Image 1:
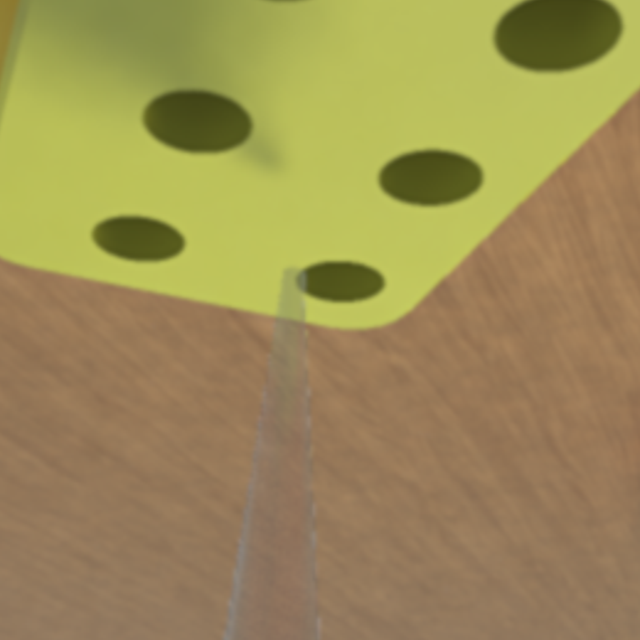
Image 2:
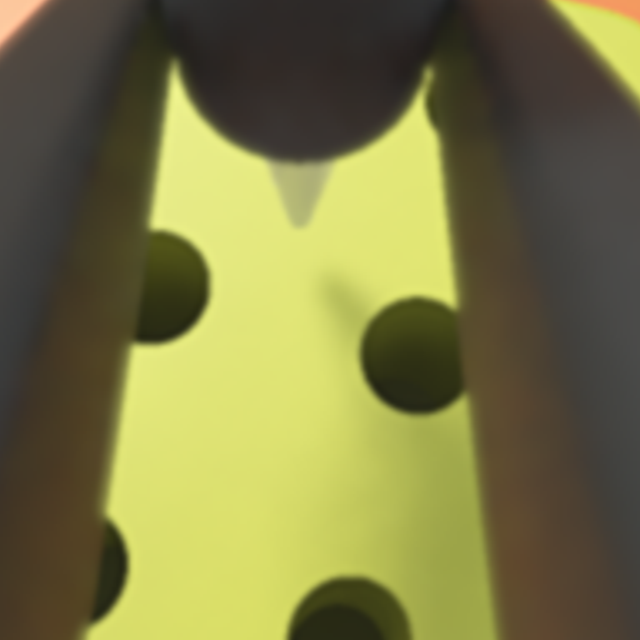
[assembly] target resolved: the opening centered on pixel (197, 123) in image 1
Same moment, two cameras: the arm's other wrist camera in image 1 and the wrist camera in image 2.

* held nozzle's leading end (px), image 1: [293, 271]
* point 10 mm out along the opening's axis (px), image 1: [190, 209]
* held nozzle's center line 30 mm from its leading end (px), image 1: [278, 529]
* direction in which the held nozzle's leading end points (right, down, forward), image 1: [0.06, -0.98, 0.20]
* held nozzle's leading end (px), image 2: [299, 218]
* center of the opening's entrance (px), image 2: [418, 355]
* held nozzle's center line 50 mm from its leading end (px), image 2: [302, 36]
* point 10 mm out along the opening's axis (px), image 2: [425, 335]
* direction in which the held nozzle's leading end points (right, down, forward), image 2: [-0.07, 0.40, 0.91]
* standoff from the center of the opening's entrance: 10.3 mm
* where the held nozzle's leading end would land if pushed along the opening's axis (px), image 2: [299, 243]
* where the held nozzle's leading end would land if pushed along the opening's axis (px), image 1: [298, 188]
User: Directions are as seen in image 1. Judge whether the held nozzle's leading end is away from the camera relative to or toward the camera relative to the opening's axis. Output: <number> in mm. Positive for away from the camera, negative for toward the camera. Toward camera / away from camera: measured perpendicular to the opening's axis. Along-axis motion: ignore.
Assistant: 11.3
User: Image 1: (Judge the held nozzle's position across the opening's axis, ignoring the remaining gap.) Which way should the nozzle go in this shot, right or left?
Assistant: It should go left.
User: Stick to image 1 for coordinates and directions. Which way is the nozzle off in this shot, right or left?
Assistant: It's off to the right.
